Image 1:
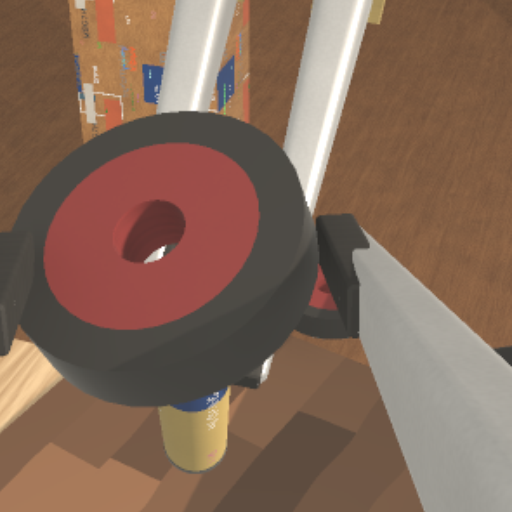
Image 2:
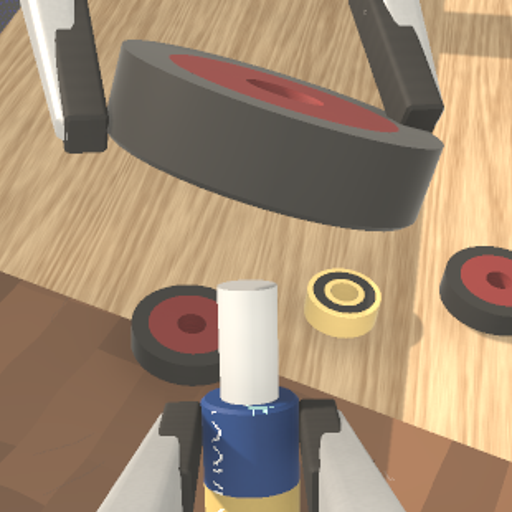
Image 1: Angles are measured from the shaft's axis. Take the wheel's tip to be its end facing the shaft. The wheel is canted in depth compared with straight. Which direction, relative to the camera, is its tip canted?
Toward the camera
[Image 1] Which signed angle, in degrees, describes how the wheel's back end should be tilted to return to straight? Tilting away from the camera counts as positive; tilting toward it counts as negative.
-12.0°
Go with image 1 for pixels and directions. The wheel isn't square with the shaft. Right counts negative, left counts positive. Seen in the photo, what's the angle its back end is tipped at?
15.3°
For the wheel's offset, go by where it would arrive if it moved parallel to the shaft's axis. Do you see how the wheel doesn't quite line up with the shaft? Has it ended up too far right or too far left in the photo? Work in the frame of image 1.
It's ended up too far left.
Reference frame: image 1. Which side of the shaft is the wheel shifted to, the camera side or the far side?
The far side, 1.2 mm.
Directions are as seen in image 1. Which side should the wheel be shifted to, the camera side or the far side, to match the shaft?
The camera side, 1.2 mm.
